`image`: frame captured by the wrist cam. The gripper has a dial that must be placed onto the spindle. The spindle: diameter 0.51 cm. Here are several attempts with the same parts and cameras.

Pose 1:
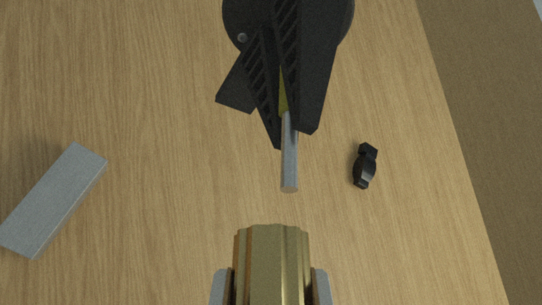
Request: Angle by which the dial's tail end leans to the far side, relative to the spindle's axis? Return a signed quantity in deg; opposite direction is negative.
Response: -2

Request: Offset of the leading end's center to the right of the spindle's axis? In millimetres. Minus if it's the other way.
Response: -4

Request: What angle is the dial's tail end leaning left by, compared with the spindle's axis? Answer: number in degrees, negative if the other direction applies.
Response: -2

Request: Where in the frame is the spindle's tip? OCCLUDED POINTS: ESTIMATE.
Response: (288, 189)

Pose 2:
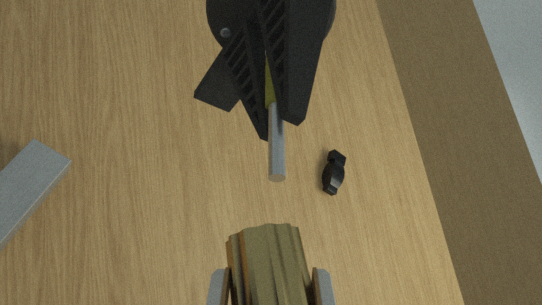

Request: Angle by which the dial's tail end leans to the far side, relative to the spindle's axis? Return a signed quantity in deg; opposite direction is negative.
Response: 1

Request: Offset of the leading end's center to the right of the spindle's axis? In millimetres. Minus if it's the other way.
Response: -4

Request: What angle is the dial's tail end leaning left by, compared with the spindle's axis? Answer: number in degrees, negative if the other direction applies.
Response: -10

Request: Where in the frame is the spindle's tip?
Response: (276, 178)

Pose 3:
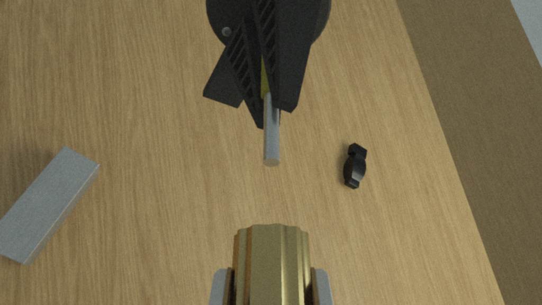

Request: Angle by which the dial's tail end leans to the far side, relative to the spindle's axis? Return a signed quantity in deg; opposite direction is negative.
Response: 0

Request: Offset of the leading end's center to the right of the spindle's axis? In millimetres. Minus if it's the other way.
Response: 0

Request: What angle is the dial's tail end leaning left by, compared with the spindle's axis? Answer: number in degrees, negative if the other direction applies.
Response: 0

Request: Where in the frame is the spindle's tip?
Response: (271, 162)

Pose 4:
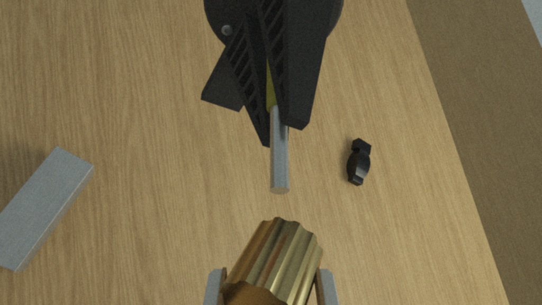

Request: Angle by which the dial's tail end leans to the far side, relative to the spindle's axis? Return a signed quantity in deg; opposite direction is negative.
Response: -28

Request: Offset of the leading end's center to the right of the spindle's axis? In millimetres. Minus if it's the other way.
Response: 2

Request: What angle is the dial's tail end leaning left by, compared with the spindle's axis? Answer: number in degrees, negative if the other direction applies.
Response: 21

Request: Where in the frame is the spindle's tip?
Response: (279, 190)
